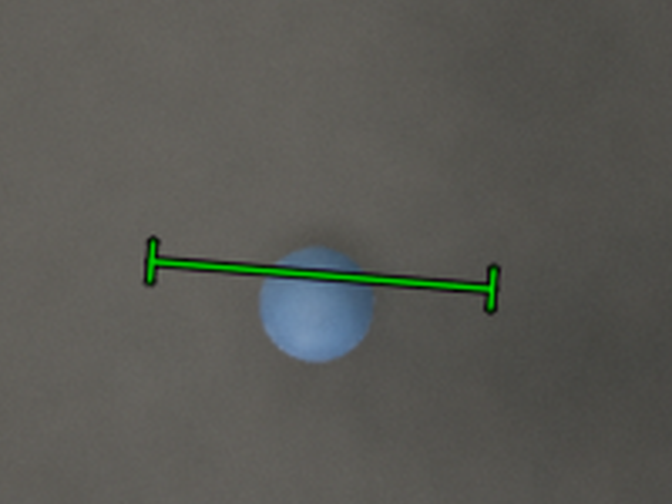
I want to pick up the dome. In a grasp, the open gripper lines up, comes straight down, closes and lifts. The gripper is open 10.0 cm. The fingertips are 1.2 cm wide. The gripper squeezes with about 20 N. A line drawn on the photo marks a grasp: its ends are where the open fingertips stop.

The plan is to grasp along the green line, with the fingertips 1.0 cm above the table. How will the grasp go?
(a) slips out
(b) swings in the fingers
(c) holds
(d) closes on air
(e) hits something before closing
a
